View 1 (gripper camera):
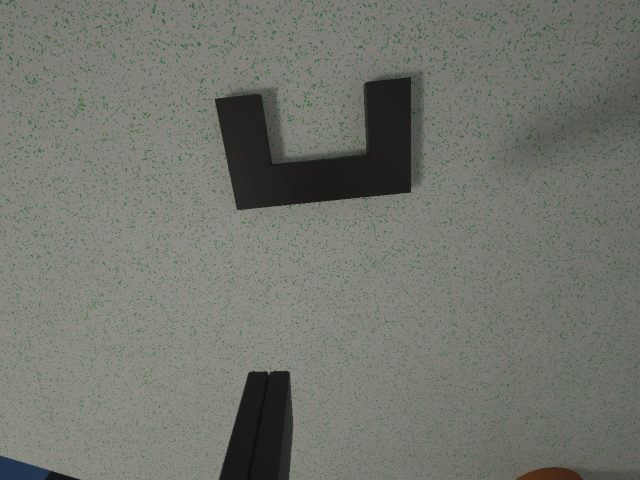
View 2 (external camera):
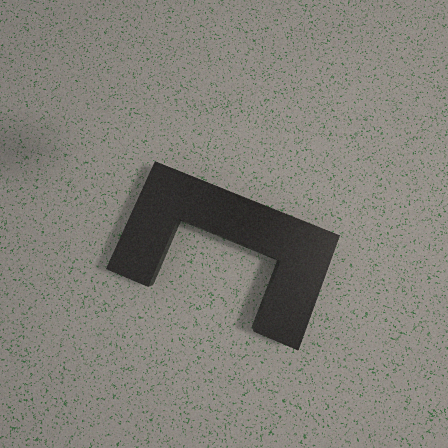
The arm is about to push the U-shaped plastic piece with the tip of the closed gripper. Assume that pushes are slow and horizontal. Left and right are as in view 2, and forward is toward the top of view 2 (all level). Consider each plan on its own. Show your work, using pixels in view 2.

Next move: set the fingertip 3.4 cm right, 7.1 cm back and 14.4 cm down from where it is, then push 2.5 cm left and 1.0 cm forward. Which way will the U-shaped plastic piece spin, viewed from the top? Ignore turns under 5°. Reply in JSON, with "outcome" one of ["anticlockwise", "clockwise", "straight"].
Center of mass: [228, 241]
Path: [349, 290] to [306, 273]
The line of the push goes through the center of mass.
That leaves almost no lever to turn it.
Answer: {"outcome": "straight"}

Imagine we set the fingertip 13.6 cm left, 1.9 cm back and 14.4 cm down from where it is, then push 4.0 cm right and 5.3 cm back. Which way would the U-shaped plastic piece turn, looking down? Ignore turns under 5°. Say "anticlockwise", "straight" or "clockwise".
Center of mass: [228, 241]
Path: [74, 205] to [134, 291]
Looking along the push, its line passes 6.3 cm right of the center of mass.
Pushing on the right turns it counterclockwise.
Answer: anticlockwise

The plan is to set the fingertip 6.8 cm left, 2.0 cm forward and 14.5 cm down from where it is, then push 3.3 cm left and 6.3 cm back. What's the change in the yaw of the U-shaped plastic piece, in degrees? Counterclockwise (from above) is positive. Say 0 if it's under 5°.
Center of mass: [228, 241]
Path: [183, 145] to [127, 243]
Looking along the push, its line passes 5.5 cm right of the center of mass.
Pushing on the right turns it counterclockwise.
Answer: 36
